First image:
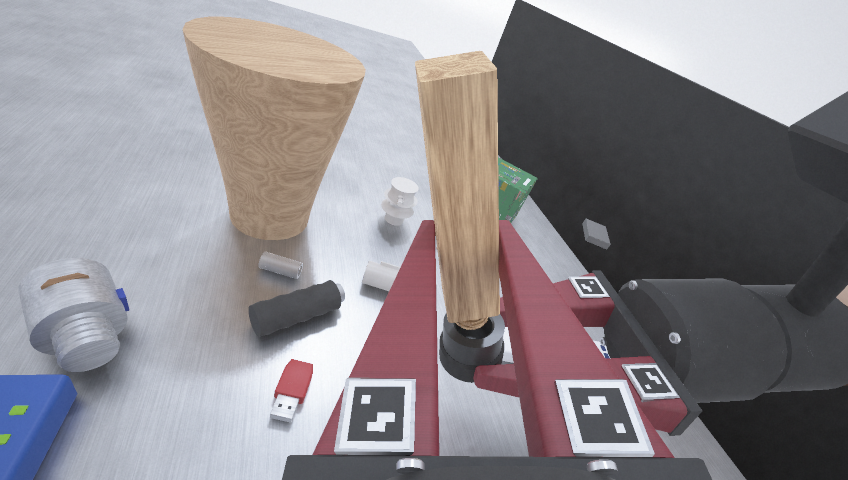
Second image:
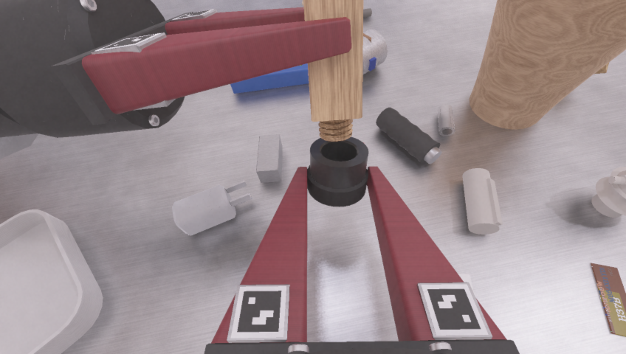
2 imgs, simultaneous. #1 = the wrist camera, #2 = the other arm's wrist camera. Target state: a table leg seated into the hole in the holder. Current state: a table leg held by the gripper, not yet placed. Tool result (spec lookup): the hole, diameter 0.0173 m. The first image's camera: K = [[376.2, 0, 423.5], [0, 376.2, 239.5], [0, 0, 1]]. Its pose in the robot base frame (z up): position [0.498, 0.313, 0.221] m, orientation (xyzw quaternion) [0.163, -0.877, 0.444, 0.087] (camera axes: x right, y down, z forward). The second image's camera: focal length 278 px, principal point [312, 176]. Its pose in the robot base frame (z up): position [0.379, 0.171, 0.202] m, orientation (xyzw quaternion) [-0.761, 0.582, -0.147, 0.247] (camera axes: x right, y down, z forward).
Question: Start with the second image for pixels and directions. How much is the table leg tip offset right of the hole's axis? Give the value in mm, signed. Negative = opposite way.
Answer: -2.0

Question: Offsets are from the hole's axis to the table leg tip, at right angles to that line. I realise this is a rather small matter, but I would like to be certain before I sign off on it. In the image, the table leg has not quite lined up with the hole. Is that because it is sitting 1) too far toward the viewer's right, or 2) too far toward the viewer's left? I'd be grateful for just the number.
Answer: 2

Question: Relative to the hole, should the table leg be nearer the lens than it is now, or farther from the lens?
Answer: Nearer

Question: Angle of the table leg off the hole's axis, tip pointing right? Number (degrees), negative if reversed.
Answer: 5

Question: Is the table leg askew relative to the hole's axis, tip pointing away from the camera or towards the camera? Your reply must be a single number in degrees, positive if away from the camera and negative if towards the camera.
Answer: -7

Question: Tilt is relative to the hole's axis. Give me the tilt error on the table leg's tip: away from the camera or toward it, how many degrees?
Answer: Toward the camera, 7°
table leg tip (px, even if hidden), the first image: [470, 315]
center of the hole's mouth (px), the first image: [473, 323]
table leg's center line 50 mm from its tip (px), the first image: [464, 229]
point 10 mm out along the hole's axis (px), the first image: [475, 307]
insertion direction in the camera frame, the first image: [0.01, 0.81, 0.59]
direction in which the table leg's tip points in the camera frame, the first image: [0.12, 0.75, 0.64]
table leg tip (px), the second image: [335, 135]
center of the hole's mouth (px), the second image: [339, 149]
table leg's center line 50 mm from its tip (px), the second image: [332, 11]
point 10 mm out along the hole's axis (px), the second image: [340, 131]
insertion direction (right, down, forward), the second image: [0.00, 0.77, 0.63]
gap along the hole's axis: 6.8 mm
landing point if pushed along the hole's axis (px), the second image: [335, 147]
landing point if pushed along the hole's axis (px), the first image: [469, 326]

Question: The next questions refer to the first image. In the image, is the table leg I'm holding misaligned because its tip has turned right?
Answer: Yes

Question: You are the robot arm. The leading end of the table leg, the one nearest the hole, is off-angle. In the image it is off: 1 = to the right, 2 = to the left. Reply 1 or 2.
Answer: 1

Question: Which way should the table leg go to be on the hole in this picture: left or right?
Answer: right

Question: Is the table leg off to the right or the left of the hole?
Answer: It's off to the left.
